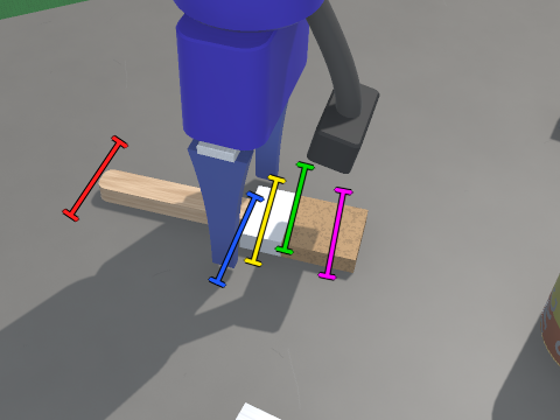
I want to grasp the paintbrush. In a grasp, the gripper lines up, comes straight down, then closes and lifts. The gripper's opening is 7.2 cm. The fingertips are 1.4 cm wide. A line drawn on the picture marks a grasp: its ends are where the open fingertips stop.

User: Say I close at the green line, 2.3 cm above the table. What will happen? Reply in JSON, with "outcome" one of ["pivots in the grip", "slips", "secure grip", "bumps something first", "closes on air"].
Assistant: {"outcome": "closes on air"}
